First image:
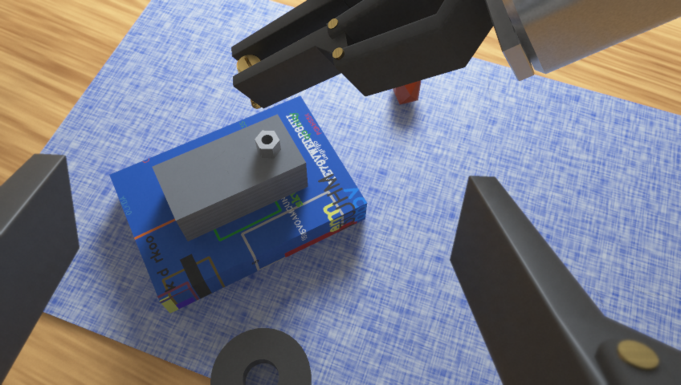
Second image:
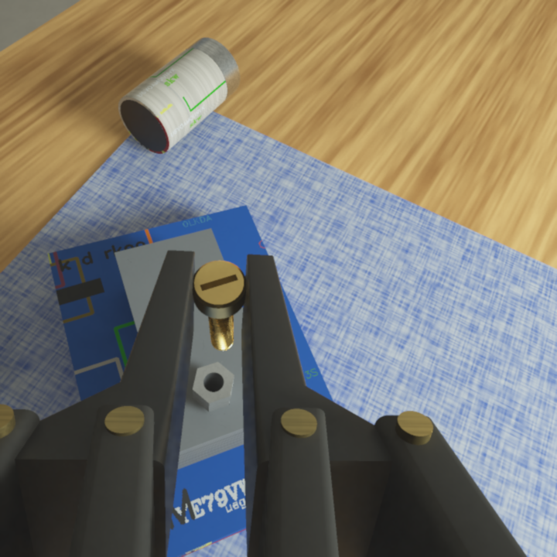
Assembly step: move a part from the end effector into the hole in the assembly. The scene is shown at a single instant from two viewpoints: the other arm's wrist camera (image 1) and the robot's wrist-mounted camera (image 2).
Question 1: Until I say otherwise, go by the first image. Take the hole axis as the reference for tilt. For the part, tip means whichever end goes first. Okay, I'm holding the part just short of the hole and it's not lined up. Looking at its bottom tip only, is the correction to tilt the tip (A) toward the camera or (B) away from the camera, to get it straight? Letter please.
A
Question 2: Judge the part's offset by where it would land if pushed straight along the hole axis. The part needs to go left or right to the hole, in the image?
Right
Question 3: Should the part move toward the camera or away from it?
toward
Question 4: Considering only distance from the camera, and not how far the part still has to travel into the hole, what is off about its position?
It is too far from the camera
